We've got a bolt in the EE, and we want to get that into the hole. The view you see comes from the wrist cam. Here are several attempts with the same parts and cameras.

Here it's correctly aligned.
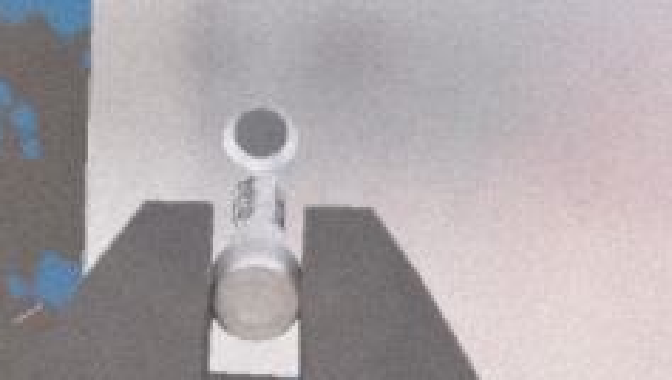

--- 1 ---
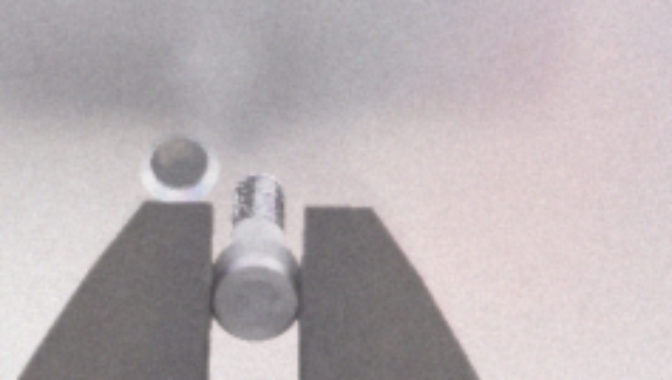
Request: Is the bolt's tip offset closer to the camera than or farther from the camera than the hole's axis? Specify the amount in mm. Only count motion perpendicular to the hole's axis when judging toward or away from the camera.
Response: Farther, 1.3 mm
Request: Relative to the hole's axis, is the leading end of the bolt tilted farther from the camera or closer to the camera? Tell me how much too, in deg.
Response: Farther, 4°
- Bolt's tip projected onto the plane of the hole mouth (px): [252, 168]

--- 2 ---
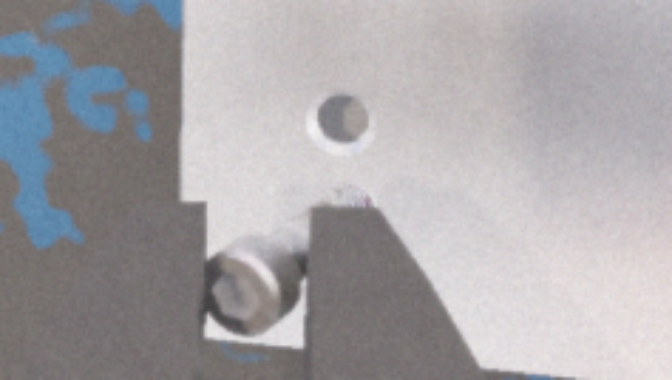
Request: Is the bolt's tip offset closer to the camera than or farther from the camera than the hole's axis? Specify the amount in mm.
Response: Closer, 1.6 mm
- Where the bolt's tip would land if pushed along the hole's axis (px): [382, 122]
